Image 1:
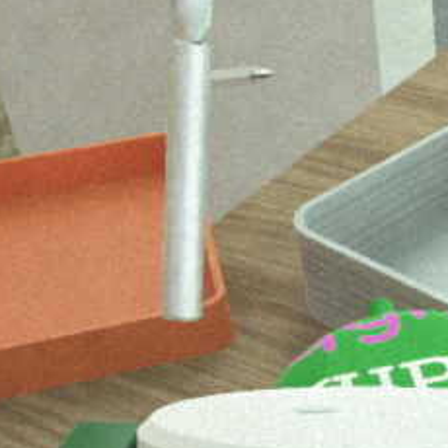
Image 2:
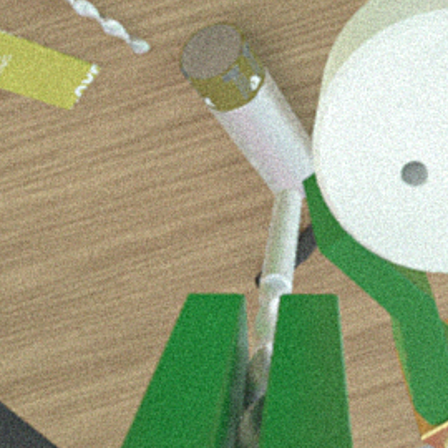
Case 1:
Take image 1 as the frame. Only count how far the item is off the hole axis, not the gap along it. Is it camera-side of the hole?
No.
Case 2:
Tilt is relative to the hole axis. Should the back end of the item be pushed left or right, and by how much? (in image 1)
Left, 3°
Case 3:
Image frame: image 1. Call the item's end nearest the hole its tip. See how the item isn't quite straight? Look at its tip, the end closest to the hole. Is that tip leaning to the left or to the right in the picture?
Left
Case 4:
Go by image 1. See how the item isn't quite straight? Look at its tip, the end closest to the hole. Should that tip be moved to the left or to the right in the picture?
Right
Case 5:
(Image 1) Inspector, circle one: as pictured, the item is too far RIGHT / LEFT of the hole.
Left
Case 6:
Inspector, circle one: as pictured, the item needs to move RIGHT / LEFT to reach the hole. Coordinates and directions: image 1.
Right
